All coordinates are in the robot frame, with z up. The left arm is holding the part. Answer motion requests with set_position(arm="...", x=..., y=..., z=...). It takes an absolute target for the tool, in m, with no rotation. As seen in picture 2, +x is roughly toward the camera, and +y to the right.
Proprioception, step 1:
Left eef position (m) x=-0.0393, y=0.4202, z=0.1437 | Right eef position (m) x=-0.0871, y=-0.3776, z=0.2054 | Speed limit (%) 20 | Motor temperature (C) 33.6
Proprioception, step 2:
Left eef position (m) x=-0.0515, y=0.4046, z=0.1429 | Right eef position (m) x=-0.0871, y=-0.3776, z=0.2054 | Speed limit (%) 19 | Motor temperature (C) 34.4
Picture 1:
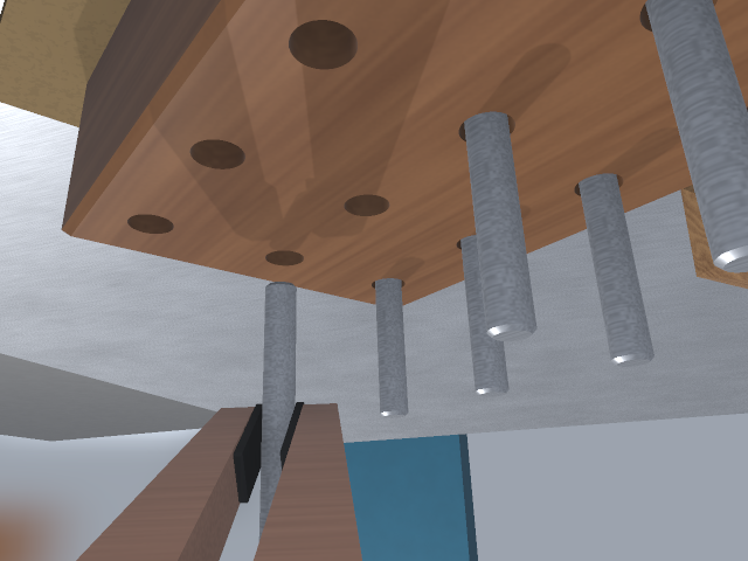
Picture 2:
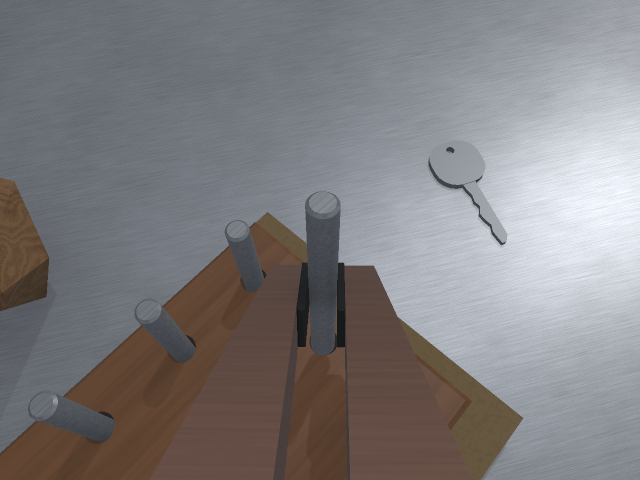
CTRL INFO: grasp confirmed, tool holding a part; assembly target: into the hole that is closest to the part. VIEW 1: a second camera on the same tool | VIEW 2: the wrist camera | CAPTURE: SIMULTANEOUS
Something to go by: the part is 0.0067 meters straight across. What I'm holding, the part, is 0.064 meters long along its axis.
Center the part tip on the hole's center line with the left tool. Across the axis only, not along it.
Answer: set_position(arm="left", x=-0.0550, y=0.4047, z=0.1429)

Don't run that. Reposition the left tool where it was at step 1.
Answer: set_position(arm="left", x=-0.0393, y=0.4202, z=0.1437)

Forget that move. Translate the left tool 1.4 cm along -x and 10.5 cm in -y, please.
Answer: set_position(arm="left", x=-0.0655, y=0.2996, z=0.1429)
